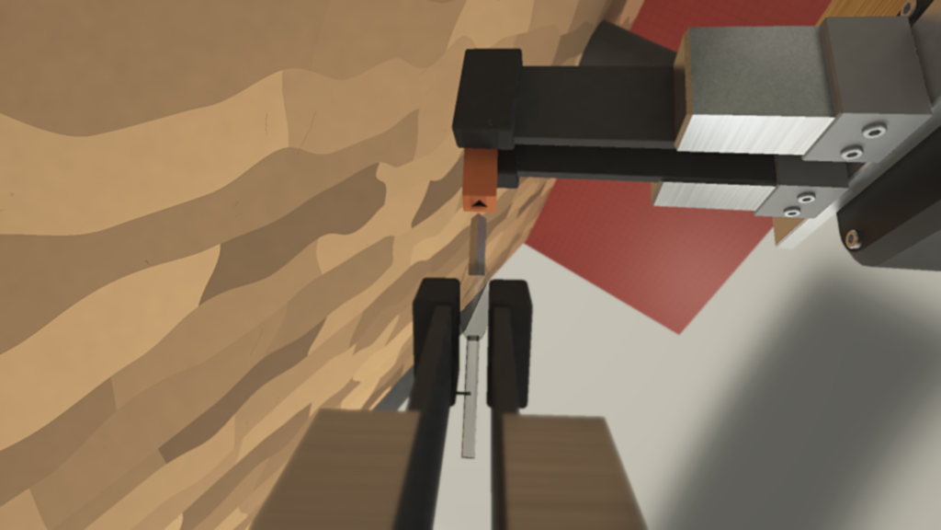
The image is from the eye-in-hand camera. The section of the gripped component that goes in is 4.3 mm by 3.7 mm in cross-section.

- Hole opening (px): (479, 204)
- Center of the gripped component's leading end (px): (478, 216)
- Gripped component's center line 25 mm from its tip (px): (474, 306)
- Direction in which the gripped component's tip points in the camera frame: [0.04, -0.94, 0.35]
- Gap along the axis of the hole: 2.0 mm
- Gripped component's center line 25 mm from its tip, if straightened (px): (475, 306)
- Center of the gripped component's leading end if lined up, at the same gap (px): (479, 211)
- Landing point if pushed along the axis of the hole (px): (478, 209)
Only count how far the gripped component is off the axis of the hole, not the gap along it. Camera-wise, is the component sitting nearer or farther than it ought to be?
farther
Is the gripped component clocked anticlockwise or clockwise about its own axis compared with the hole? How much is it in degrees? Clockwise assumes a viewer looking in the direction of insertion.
Unclear from this view: somewhere between 22 degrees clockwise and 8 degrees anticlockwise. A closer look or another angle would help.
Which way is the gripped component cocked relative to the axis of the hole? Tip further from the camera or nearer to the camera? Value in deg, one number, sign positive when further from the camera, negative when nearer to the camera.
-1
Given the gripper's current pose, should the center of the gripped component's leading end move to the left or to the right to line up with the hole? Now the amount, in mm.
0.1 mm right
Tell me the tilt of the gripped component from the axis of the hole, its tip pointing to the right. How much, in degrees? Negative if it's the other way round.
1
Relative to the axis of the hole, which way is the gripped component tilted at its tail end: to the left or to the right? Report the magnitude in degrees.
1 degree left
